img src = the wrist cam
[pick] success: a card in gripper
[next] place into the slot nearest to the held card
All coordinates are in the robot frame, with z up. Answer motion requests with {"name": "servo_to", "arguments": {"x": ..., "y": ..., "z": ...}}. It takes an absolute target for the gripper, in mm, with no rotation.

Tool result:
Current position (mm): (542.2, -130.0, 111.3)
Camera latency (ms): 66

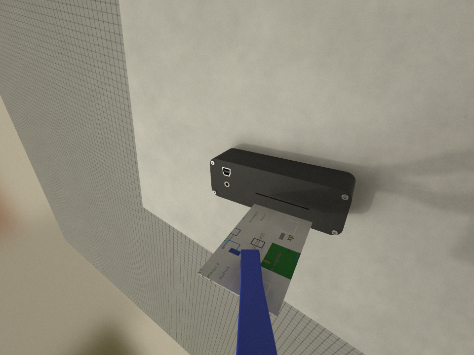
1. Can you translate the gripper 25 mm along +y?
{"name": "servo_to", "arguments": {"x": 542.2, "y": -105.0, "z": 111.3}}
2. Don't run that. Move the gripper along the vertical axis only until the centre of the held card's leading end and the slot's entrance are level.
{"name": "servo_to", "arguments": {"x": 542.2, "y": -130.0, "z": 95.9}}
